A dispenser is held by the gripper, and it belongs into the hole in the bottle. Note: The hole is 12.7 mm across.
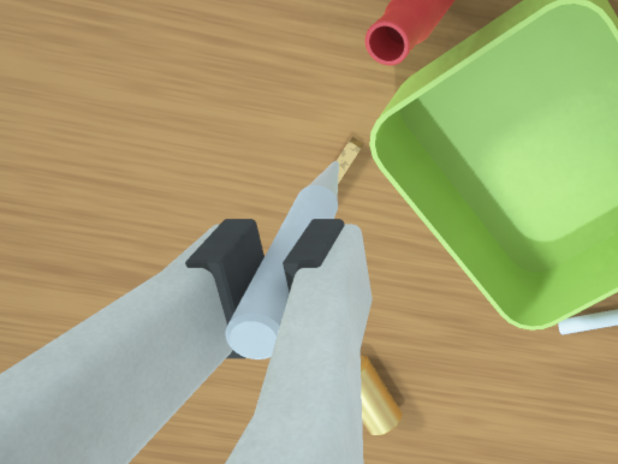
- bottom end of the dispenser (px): (336, 164)
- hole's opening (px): (386, 43)
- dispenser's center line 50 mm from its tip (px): (297, 246)
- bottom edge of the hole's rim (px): (388, 61)
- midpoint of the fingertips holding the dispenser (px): (293, 265)
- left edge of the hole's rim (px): (369, 43)
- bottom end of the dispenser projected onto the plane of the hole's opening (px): (390, 89)
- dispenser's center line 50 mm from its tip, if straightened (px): (272, 251)
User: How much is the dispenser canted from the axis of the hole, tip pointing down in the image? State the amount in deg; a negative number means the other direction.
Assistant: 1
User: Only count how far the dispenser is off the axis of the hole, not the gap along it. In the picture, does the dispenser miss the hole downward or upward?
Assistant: It misses downward in the picture.
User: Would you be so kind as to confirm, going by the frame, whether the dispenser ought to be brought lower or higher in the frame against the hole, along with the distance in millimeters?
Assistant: Higher, 17.0 mm
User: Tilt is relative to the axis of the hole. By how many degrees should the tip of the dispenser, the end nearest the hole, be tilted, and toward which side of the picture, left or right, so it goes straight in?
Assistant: 7° to the right
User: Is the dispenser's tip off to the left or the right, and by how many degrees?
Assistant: The left, 7°
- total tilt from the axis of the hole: 7 degrees
